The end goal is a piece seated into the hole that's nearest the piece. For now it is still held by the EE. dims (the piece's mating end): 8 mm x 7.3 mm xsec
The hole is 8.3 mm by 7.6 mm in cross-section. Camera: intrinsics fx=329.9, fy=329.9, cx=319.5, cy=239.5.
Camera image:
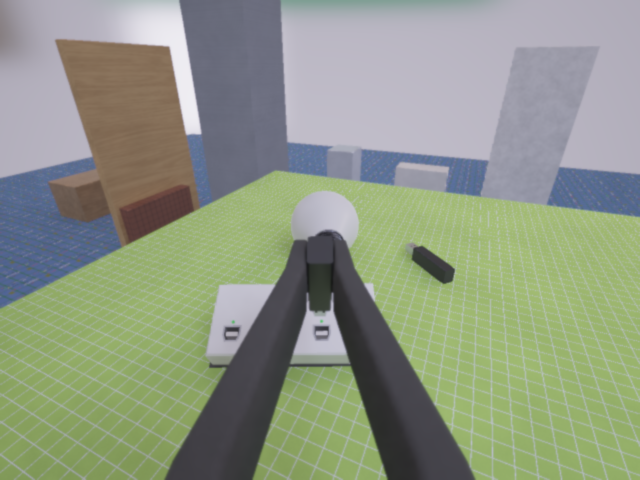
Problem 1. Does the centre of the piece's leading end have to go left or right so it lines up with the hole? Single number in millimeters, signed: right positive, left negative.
+1.0
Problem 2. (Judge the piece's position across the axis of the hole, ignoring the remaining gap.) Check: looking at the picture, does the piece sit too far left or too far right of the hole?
Too far left
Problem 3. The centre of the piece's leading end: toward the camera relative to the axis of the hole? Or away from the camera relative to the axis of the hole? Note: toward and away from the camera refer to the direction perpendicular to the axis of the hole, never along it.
Away
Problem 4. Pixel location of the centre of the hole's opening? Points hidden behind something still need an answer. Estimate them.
(321, 332)
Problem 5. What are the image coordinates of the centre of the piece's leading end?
(319, 310)
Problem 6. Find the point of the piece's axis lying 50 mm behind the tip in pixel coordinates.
(320, 253)
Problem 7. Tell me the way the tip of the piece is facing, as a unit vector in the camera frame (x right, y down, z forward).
[0.00, 0.60, 0.80]
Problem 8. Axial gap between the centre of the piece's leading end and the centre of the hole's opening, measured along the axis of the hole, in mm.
25.1 mm
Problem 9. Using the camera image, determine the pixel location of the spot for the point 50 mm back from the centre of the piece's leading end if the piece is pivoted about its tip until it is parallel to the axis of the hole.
(320, 253)
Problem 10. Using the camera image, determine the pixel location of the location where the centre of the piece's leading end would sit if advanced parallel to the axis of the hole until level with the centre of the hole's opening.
(319, 329)
